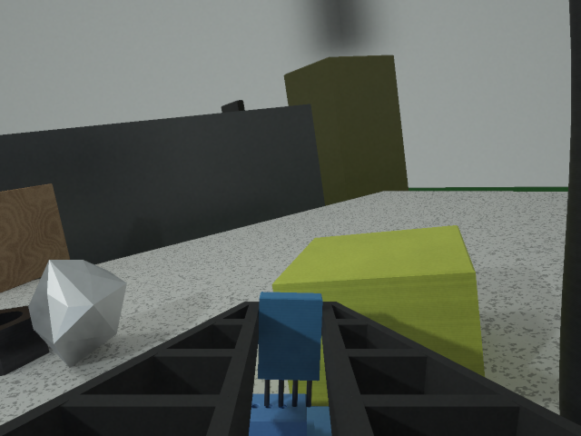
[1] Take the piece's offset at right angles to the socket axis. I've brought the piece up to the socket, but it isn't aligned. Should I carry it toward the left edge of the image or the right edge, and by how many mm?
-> The left edge, 6.4 mm
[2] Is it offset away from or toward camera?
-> Toward
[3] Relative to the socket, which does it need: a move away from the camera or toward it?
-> away
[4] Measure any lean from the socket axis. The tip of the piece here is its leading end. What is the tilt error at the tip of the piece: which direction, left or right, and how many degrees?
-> Left, 2°
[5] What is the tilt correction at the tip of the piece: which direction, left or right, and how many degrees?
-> Right, 2°
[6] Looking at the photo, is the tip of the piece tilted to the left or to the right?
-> To the left.
